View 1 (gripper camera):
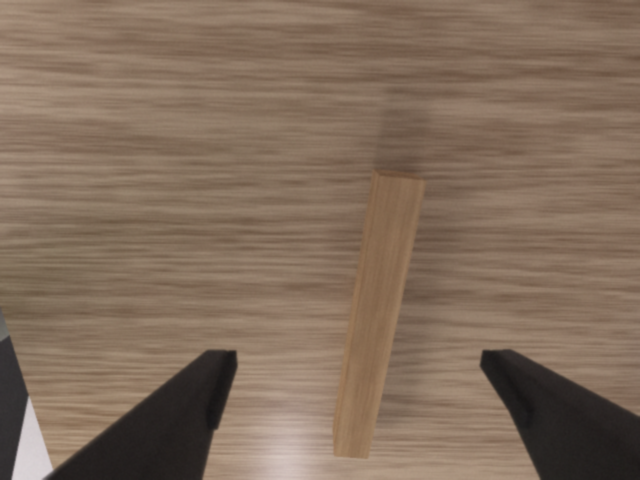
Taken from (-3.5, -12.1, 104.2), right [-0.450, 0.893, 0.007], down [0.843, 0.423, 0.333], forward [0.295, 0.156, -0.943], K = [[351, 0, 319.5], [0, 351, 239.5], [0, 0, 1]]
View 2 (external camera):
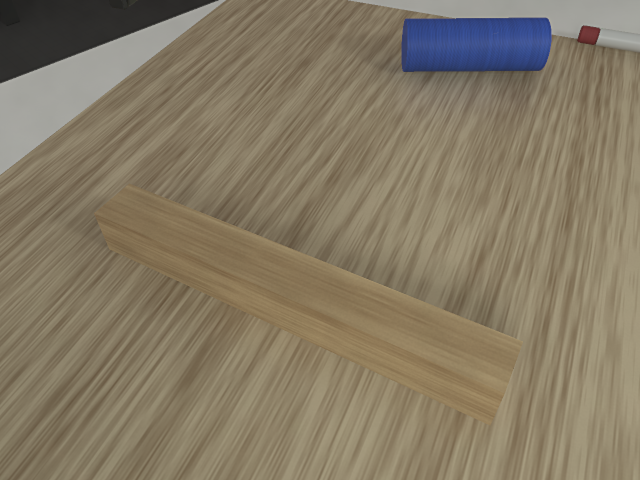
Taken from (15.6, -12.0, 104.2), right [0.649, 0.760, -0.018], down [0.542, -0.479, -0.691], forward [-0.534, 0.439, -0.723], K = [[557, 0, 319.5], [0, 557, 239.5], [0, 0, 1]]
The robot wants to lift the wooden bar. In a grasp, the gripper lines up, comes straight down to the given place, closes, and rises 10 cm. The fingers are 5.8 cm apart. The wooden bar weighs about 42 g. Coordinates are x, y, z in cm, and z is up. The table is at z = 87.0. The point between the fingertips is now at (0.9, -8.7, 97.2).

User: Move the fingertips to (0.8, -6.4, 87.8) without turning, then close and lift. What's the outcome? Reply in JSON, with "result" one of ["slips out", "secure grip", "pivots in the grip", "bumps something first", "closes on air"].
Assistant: {"result": "secure grip"}
